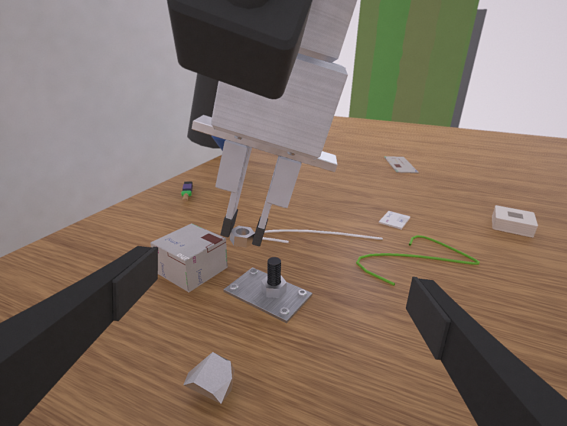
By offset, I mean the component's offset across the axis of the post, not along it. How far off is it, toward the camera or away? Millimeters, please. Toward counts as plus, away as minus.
-22.8 mm

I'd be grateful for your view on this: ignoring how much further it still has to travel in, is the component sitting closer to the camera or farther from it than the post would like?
farther

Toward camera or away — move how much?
22.8 mm toward the camera.

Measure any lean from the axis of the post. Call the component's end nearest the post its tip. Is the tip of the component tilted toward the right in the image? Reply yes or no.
no

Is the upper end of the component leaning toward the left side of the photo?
No

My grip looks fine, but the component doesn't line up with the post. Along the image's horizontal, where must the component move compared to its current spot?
To the right of it.
